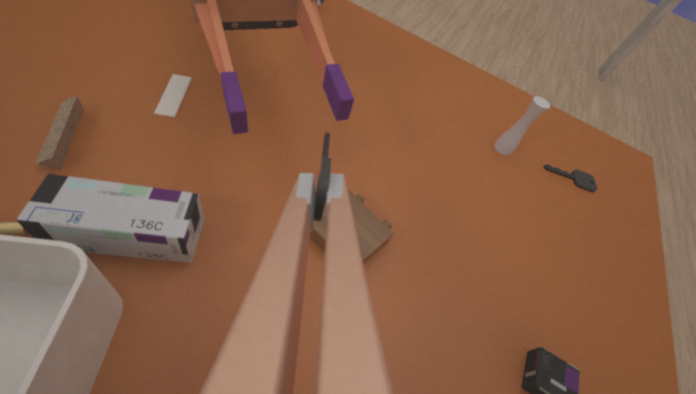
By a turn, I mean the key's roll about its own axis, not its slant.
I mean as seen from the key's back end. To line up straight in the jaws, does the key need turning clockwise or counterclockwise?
counterclockwise
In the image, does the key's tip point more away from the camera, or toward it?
away
